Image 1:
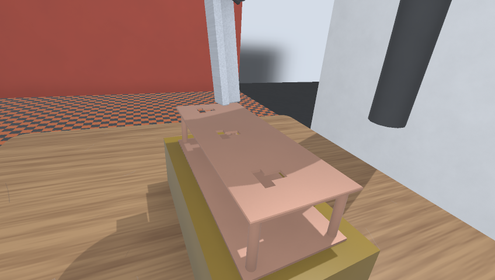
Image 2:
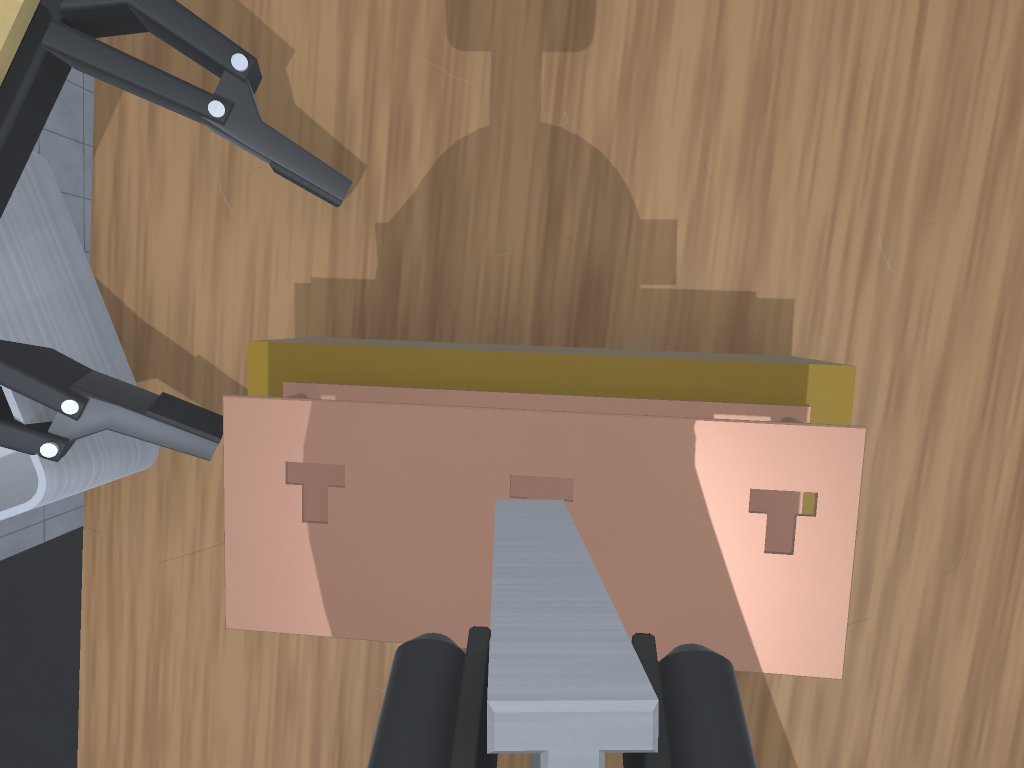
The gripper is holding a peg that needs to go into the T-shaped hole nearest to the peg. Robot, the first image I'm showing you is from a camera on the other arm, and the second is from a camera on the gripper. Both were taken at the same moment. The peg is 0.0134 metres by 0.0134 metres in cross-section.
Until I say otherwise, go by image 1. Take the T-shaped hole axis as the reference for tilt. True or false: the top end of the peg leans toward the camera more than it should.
False
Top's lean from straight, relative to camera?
4° away from the camera.
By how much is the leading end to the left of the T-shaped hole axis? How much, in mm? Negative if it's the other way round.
0.9
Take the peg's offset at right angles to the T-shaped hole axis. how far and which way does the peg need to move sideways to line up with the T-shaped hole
0.9 mm right
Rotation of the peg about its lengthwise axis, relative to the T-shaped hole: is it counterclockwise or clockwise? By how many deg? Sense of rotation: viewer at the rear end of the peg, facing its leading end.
Counterclockwise, 2 degrees
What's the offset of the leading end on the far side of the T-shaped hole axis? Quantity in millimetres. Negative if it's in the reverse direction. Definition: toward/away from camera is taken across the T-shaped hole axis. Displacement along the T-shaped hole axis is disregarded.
-1.9
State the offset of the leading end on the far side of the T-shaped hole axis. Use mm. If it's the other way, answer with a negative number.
-1.9
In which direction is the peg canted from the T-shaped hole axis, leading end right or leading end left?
Right
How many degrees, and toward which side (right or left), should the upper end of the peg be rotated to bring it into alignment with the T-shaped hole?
6° to the right
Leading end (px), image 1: (228, 102)
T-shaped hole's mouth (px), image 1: (229, 133)
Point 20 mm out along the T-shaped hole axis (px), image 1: (230, 104)
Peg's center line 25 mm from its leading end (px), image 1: (225, 60)
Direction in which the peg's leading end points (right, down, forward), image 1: [0.05, 0.93, 0.35]
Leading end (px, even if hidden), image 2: (529, 532)
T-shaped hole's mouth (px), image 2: (540, 507)
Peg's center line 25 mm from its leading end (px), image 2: (536, 573)
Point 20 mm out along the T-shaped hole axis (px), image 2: (536, 536)
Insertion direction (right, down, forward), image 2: [0.09, -0.10, 0.99]
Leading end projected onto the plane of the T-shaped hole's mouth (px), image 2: (534, 500)
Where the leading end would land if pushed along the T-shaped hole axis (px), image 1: (228, 134)
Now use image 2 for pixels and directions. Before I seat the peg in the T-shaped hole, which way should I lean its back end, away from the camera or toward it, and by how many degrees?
Away from the camera, by 5 degrees.
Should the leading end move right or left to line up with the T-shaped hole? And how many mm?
Right, 1.6 mm
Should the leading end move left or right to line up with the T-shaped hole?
Right
